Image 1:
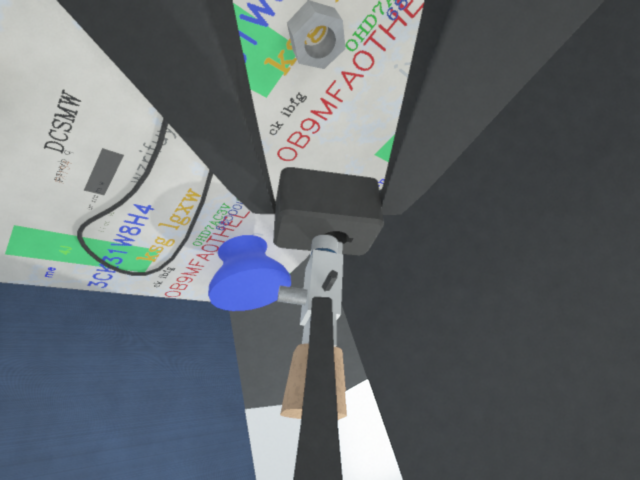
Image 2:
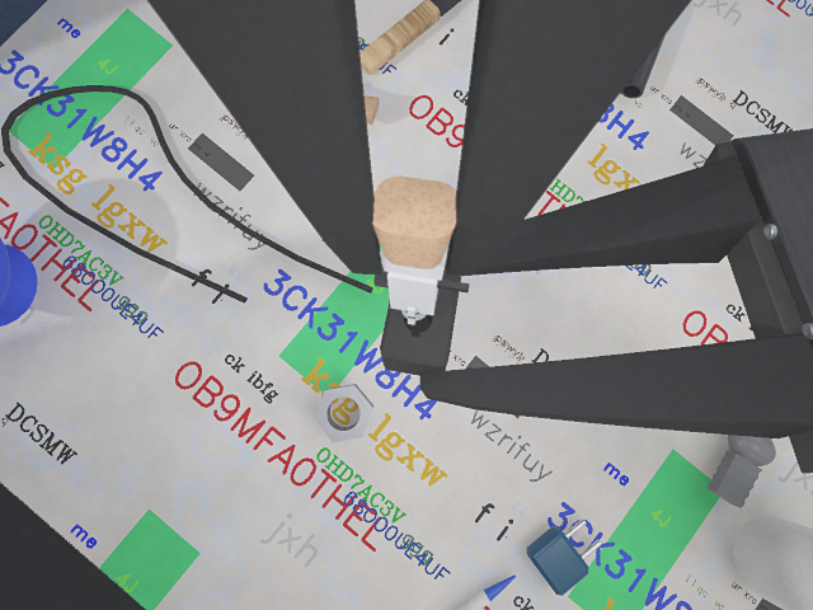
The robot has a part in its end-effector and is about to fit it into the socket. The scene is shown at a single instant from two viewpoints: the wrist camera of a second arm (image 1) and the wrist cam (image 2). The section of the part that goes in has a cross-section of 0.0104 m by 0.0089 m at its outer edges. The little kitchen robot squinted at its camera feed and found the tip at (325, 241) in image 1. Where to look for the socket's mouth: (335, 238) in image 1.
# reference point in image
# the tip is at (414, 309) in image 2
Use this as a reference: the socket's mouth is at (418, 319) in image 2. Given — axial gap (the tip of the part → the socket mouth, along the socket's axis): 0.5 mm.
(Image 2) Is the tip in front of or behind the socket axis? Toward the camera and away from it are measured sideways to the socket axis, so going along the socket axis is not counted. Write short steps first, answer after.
Image 2: tip at (414, 309), socket at (418, 319)
Image 1: tip at (325, 241), socket at (335, 238)
Let g be the gap along the axis, d the offset away from image 2's camera, and s the offset to the right in image 2
s ≈ -1.3 mm
In image 2 it looks 3.3 mm out along the axis: 0.33 g + 0.94 d + 0.01 s = 3.3
In image 1 it looks 0.8 mm out along the axis: 0.84 g - 0.07 d - 0.53 s = 0.8
Solving: g = 0.4 mm, d = 3.4 mm
Answer: Behind

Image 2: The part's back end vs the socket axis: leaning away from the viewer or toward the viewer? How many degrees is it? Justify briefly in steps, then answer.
Tip at (414, 309)
50 mm back along its center line: (414, 218)
If it were straight, that would be at (417, 233)
The difference has a component of 15.7 px away from the viewer
At about 3.68 px/mm, that's 15.7 / 3.68 = 4.3 mm
Its back end leans asin(4.3 / 50) = 5° that way, so its tip points toward the viewer
Answer: 5 deg away

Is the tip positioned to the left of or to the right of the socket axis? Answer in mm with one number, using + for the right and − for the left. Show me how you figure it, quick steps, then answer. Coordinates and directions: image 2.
Tip at (414, 309), socket at (418, 319)
Gap along the axis ≈ 0.5 mm
Pushed straight in, it lands at (414, 309)
Its miss has a component of 3.8 px to the left
Scale that way ≈ 3.01 px/mm
Offset = 3.8 / 3.01 = 1.3 mm
Answer: -1.3

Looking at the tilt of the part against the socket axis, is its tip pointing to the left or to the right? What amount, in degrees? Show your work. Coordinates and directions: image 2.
Tip at (414, 309)
50 mm back along its center line: (414, 218)
If it were straight, that would be at (417, 233)
The difference has a component of 2.8 px to the left
At about 4.22 px/mm, that's 2.8 / 4.22 = 0.7 mm
Its back end leans asin(0.7 / 50) = 1° that way, so its tip points to the right
Answer: 1 deg right
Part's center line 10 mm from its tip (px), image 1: (323, 267)
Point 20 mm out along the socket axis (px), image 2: (419, 296)
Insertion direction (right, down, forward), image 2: [0.01, 0.36, 0.93]
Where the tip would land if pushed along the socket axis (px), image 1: (325, 240)

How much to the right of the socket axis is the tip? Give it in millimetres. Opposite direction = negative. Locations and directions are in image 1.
-3.5

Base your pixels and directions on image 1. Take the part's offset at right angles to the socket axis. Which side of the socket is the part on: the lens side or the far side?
the far side

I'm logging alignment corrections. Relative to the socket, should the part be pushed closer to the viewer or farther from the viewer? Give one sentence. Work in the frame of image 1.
It should be pushed closer to the viewer.
